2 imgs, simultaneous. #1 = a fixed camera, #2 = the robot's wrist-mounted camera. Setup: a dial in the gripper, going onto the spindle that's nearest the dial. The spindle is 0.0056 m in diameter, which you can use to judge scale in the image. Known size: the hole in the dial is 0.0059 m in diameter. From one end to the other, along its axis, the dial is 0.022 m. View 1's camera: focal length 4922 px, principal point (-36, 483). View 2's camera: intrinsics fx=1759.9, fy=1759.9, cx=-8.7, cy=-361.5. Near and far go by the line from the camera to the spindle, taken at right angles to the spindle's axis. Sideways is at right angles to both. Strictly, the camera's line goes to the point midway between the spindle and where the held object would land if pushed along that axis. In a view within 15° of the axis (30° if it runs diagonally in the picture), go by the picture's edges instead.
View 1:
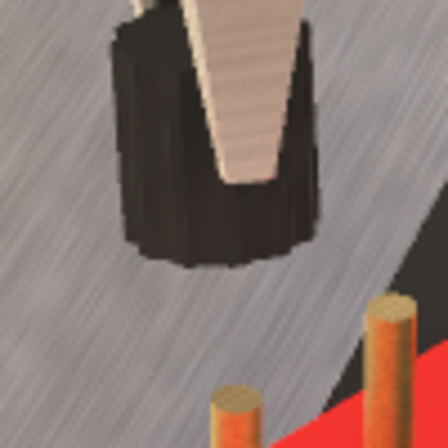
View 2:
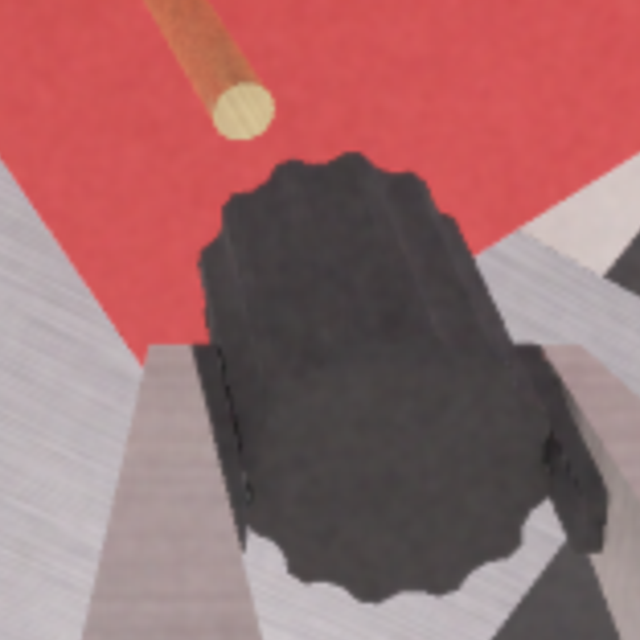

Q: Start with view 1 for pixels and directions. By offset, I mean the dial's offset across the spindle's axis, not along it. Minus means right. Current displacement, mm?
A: 1.4 mm
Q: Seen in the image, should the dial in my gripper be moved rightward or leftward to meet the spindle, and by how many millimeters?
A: Rightward, 1.4 mm
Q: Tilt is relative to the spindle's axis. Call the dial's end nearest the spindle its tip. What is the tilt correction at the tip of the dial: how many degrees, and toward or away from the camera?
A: 9° away from the camera
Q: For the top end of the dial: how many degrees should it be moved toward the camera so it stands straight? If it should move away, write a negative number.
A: +9°
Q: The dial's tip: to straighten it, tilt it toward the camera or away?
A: Away, by 9°.
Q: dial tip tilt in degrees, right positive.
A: 3
